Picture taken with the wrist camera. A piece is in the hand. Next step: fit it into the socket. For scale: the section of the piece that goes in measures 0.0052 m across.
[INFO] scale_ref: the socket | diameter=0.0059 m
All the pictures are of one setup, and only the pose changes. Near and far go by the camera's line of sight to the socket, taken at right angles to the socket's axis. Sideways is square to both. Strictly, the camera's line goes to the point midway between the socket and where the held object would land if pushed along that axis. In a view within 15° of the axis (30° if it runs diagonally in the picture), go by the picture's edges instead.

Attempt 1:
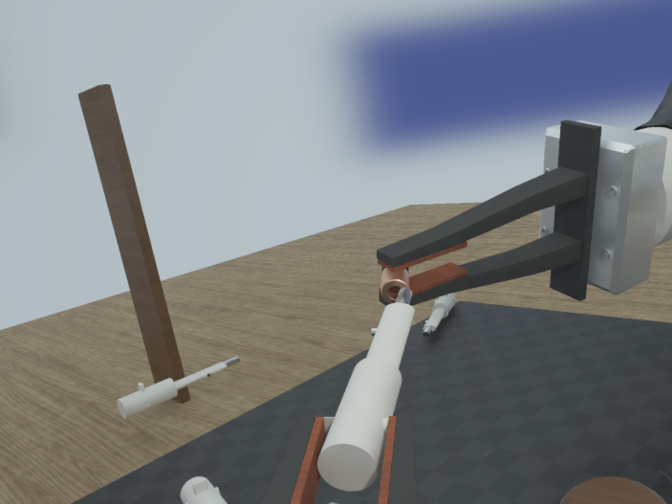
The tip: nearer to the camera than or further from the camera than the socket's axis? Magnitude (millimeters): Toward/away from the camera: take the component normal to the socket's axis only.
nearer, 2 mm

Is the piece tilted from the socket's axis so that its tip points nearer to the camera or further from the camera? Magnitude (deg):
0°

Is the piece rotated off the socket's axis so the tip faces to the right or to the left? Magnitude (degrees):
right, 10°
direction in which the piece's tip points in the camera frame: [0.09, -0.38, 0.92]

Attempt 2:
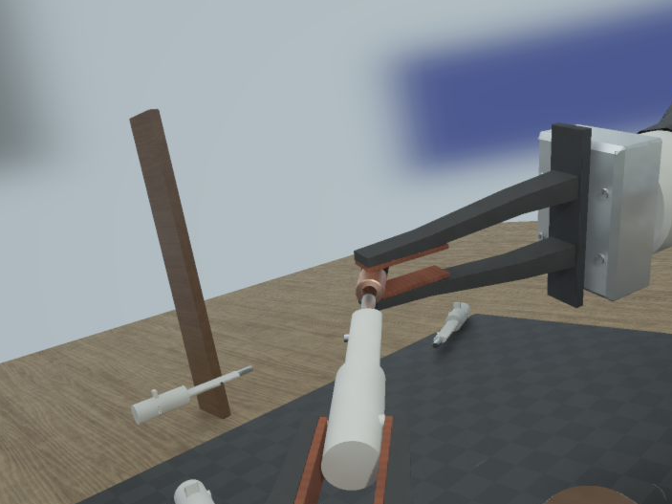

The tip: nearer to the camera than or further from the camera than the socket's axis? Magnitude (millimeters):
further, 2 mm

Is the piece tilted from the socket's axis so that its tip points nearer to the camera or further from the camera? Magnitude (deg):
further, 1°

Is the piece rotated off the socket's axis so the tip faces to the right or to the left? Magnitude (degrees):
left, 3°
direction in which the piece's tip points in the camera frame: [-0.08, -0.34, 0.94]

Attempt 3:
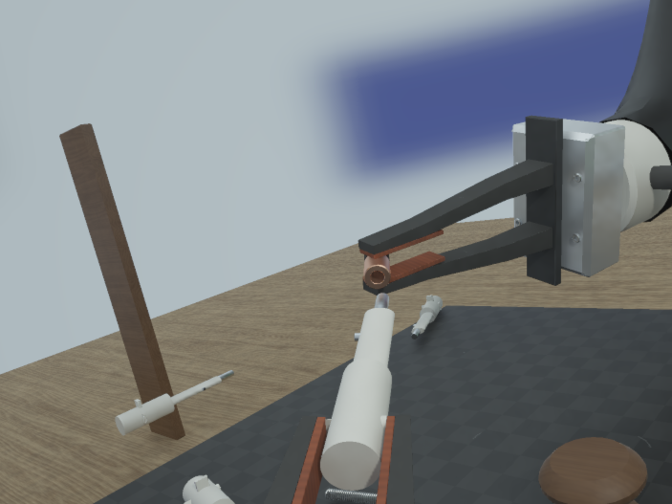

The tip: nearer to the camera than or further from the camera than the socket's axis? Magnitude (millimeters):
0 mm

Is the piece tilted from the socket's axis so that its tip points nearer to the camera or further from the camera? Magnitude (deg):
nearer, 1°

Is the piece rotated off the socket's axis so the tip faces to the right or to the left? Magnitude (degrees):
right, 6°
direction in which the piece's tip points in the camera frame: [-0.01, -0.35, 0.94]

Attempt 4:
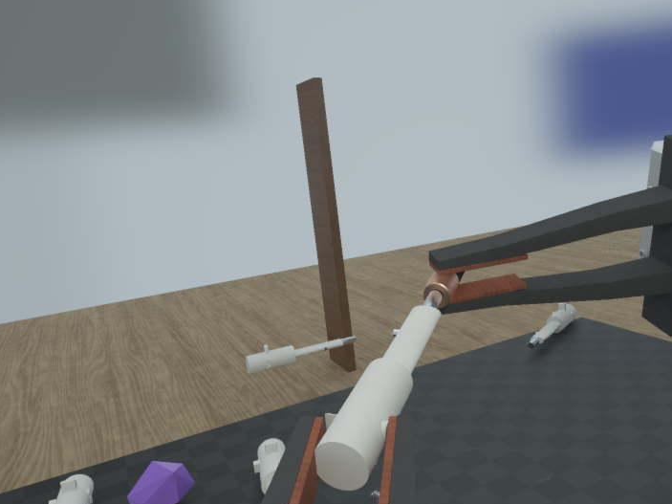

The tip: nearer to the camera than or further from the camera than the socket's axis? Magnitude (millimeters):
nearer, 1 mm

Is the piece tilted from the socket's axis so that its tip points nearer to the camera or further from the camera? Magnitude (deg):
0°

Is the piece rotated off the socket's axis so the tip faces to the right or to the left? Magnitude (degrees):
0°
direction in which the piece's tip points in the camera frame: [0.24, -0.36, 0.90]

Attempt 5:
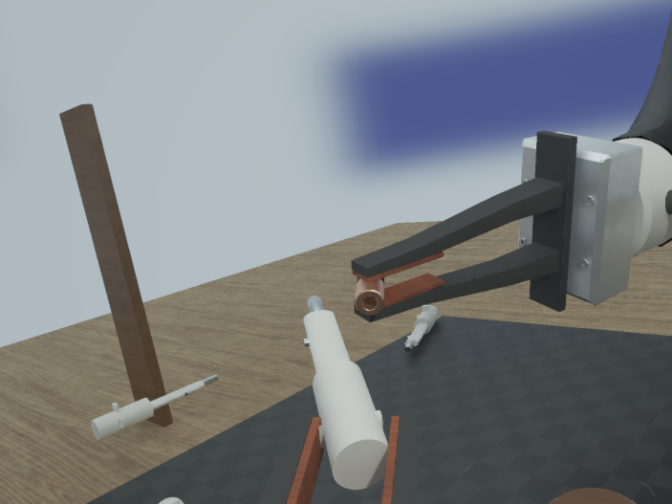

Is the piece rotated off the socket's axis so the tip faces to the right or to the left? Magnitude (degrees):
left, 13°
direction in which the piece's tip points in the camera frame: [-0.33, -0.34, 0.88]
